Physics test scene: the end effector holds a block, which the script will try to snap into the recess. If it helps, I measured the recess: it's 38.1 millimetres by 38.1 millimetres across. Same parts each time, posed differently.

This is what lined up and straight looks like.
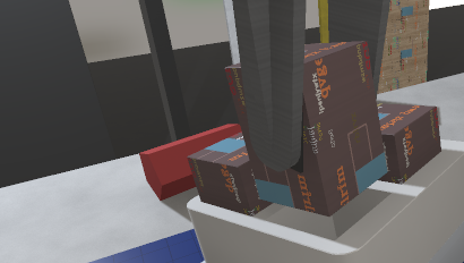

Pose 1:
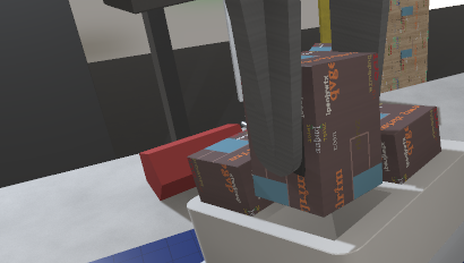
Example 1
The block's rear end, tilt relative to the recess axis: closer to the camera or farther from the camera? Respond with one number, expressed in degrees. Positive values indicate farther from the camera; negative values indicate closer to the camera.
3
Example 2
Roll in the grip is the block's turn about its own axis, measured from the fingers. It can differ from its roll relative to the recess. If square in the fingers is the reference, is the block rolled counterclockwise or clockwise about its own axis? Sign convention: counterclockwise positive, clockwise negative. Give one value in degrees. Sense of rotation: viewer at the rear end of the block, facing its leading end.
0
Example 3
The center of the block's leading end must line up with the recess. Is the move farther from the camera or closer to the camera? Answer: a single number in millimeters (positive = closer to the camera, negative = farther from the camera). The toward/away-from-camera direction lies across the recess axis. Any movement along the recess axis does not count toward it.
3
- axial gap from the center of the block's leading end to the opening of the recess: 7 mm

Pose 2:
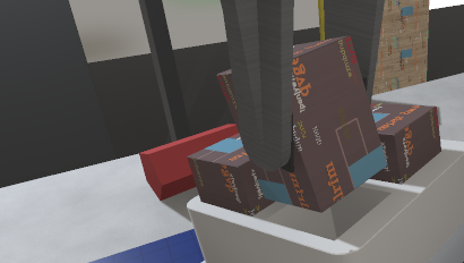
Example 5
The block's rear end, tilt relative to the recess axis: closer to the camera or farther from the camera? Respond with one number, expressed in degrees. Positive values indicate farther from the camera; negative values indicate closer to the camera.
2
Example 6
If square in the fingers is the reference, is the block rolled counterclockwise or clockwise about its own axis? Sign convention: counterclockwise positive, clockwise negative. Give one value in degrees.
-7
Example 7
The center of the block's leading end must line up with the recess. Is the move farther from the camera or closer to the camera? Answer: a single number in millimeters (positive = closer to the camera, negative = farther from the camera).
3
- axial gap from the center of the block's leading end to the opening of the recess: 10 mm
